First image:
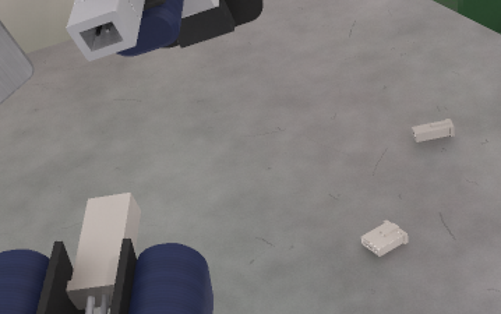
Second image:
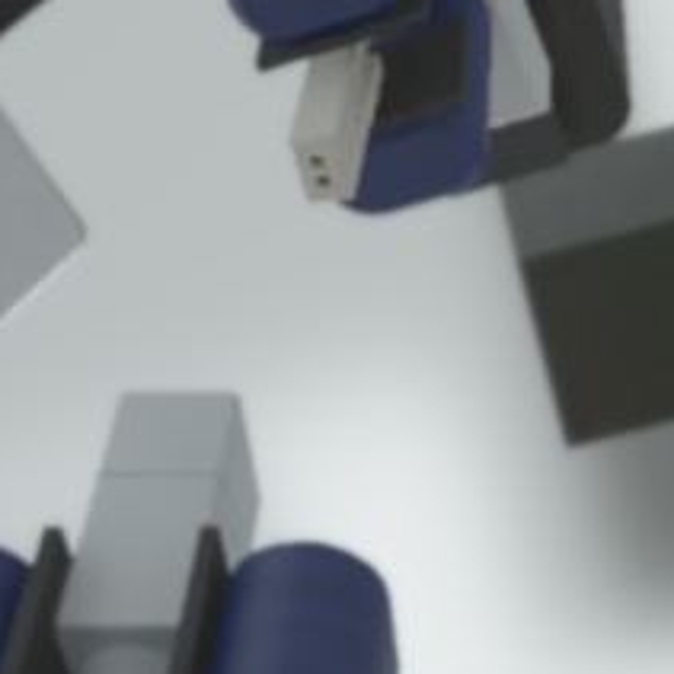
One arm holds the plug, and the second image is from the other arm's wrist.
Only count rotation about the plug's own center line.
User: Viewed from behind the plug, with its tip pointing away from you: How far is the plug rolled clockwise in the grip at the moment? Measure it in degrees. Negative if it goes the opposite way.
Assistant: -10
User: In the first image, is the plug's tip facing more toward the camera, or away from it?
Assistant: away
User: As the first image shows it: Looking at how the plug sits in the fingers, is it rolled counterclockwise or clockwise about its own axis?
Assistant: counterclockwise
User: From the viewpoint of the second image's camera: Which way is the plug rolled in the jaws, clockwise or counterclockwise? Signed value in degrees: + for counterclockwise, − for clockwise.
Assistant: -10
